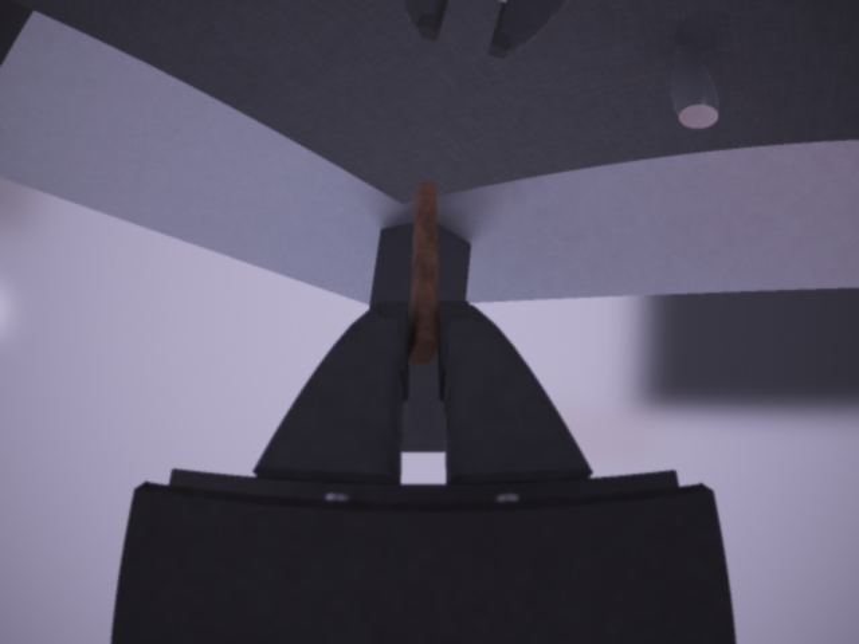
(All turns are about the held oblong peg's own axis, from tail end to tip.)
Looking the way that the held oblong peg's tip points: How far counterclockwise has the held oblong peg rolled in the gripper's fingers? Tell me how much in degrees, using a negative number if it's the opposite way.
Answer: -15
